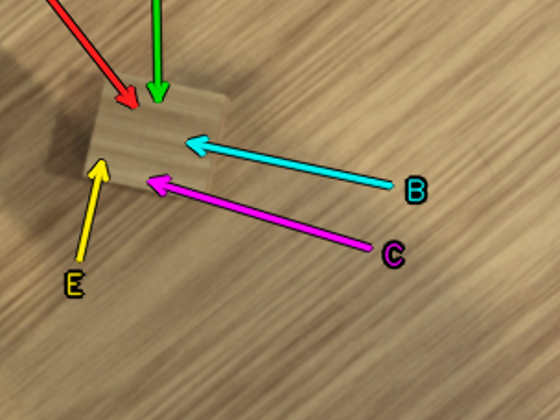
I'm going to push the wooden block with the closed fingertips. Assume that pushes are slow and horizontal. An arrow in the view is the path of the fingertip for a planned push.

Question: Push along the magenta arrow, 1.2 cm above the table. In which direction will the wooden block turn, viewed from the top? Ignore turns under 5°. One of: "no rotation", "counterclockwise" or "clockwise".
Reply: clockwise

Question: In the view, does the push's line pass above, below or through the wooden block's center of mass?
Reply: Below it

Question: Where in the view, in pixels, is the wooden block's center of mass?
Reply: (158, 137)

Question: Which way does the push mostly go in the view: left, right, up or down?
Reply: left

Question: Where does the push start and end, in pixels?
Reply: From (369, 248) to (151, 181)
